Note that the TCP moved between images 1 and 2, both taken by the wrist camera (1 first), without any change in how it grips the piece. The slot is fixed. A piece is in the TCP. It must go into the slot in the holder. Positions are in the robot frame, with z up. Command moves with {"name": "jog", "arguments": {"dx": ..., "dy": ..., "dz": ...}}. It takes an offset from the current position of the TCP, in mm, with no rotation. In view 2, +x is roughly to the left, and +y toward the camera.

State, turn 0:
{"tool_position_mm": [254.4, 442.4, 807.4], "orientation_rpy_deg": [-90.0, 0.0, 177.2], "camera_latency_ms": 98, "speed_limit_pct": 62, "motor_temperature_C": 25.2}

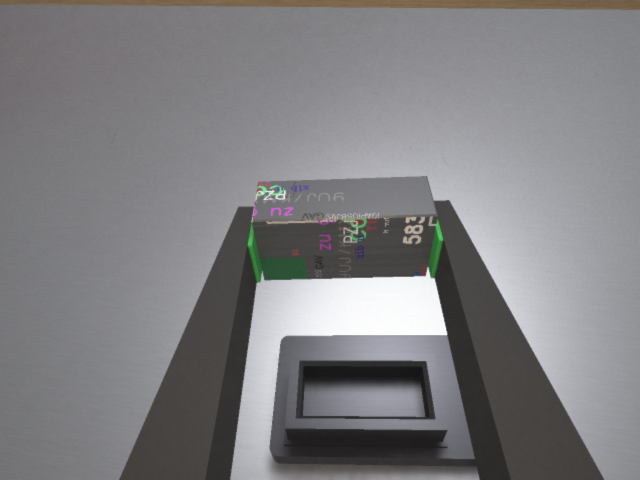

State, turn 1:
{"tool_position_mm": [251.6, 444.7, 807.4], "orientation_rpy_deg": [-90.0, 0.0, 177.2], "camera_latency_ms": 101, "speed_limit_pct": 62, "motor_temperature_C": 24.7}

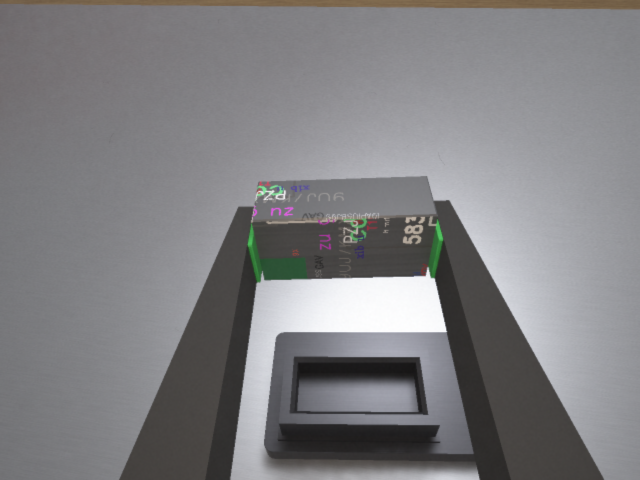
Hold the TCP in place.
{"name": "jog", "arguments": {"dx": 0.0, "dy": 0.0, "dz": 0.0}}

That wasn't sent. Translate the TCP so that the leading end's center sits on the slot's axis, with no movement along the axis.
{"name": "jog", "arguments": {"dx": -5.6, "dy": 3.6, "dz": 0.0}}

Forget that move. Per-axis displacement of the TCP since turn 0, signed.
[-2.8, 2.3, 0.0]
